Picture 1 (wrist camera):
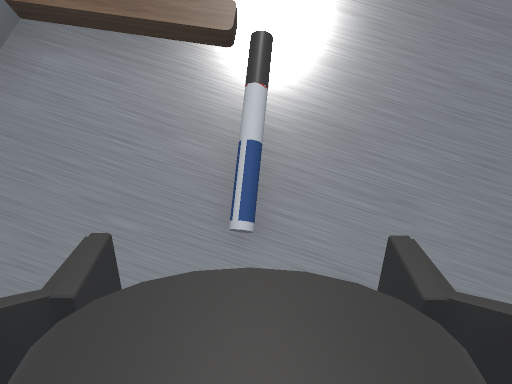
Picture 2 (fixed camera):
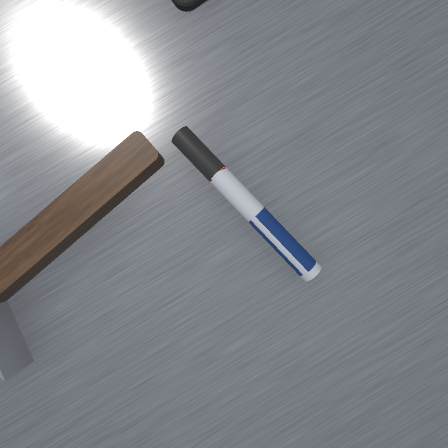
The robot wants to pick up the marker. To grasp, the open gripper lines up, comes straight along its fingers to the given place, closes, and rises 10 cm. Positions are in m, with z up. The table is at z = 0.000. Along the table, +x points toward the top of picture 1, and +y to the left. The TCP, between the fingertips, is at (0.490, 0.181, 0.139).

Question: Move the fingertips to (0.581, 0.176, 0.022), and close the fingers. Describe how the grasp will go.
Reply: It slips out as the fingers close.
